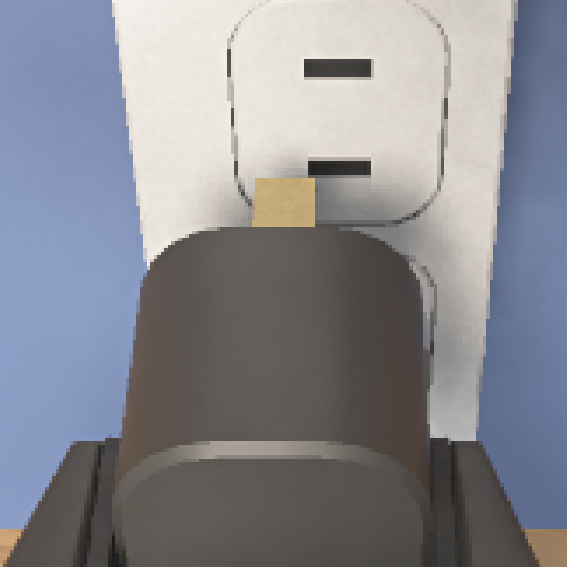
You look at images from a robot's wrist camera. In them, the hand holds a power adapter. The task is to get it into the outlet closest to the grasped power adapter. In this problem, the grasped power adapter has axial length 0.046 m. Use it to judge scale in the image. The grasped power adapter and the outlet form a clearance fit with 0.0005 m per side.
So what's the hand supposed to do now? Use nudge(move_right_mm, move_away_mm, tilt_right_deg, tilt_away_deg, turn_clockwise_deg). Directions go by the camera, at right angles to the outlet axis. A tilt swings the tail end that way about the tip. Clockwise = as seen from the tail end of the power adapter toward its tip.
nudge(5.3, -7.0, 0, 0, 0)
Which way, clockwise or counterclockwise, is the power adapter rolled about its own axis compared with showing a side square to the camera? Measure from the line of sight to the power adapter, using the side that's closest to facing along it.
counterclockwise
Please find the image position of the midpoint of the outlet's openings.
(339, 119)
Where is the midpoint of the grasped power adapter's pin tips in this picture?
(287, 230)
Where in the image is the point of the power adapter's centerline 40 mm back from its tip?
(276, 506)
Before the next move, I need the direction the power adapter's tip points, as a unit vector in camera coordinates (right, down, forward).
[0.00, -0.77, 0.64]
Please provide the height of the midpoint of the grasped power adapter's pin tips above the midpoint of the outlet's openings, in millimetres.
10.6 mm
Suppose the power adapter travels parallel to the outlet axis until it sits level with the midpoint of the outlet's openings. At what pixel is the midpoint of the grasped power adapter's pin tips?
(290, 170)
